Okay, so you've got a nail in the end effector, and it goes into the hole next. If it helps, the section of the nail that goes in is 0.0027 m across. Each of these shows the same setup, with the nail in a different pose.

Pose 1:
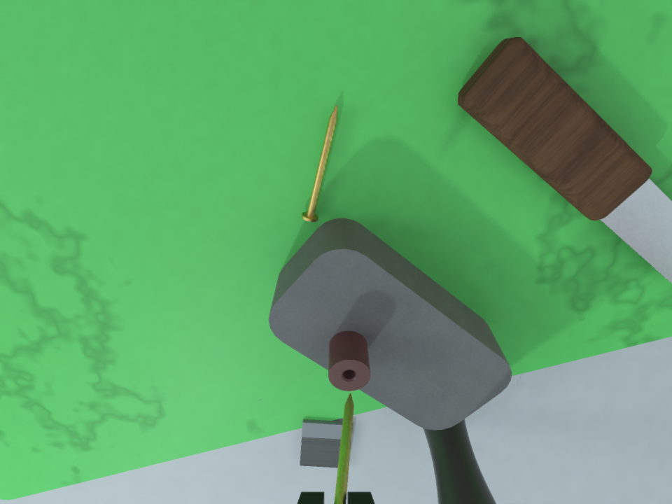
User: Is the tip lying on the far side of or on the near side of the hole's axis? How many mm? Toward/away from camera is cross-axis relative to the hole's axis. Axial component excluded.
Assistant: Near side, 3.2 mm
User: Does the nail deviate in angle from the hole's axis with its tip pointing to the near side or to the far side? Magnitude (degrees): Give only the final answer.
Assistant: Near side, 4°

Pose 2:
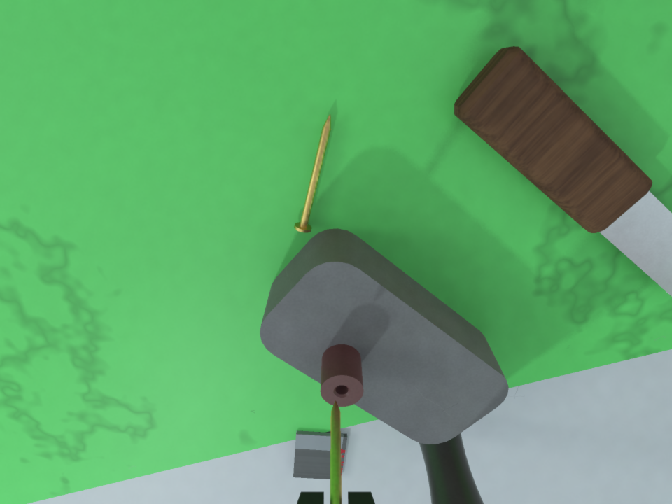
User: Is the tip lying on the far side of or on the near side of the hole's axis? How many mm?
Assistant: Near side, 1.5 mm
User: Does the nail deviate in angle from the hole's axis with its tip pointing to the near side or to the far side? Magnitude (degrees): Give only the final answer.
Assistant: Far side, 2°

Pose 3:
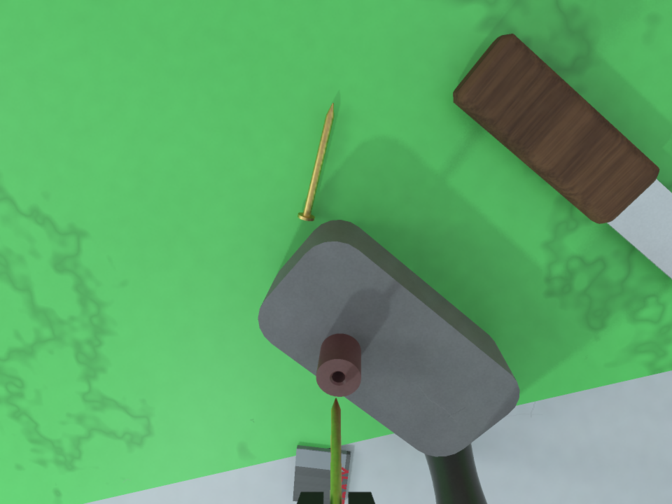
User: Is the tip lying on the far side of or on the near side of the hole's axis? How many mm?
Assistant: Far side, 5.2 mm
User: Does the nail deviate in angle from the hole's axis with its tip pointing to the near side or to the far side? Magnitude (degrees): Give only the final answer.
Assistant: Near side, 7°

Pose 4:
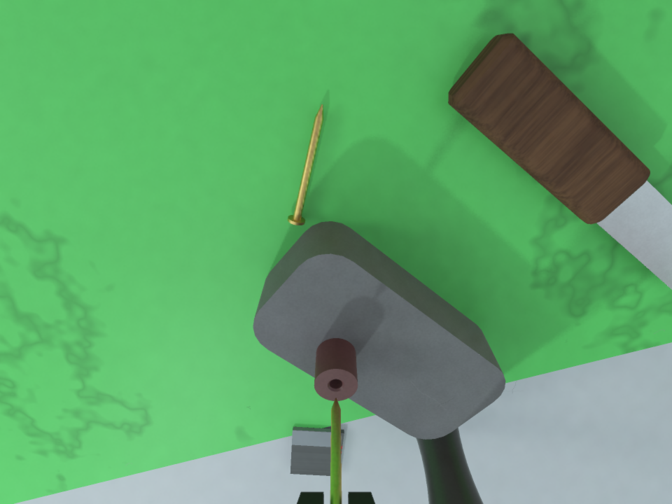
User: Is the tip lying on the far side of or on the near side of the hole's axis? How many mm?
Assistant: 0.0 mm
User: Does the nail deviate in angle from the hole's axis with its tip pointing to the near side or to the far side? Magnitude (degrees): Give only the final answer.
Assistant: 0°

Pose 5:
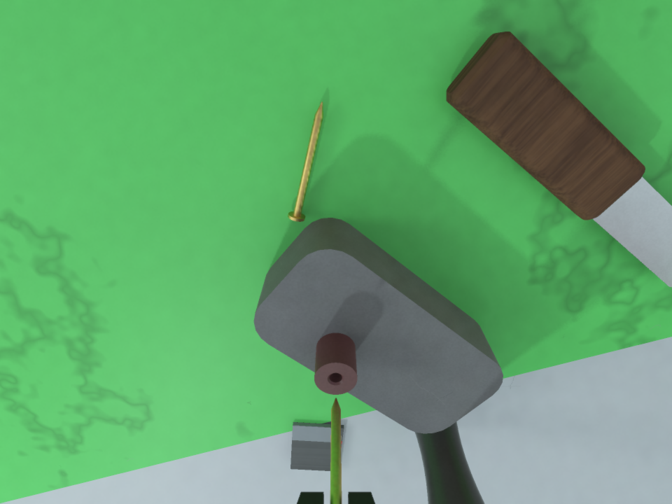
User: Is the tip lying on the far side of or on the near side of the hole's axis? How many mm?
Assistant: Far side, 0.4 mm
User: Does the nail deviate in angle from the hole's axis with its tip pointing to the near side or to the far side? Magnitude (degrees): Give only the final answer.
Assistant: 0°

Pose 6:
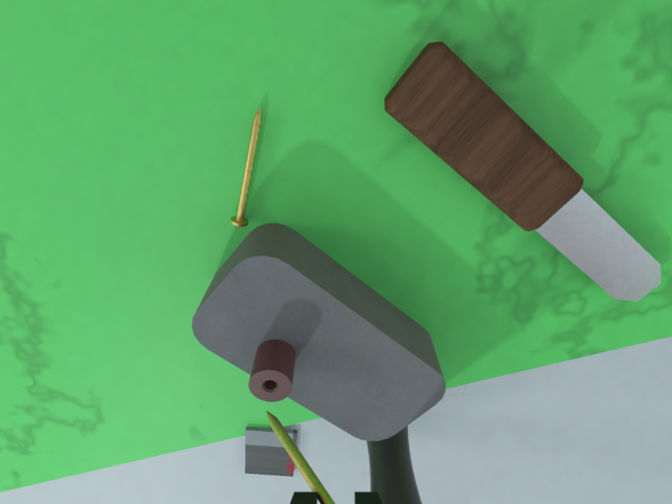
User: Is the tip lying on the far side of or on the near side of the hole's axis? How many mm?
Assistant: Near side, 1.5 mm
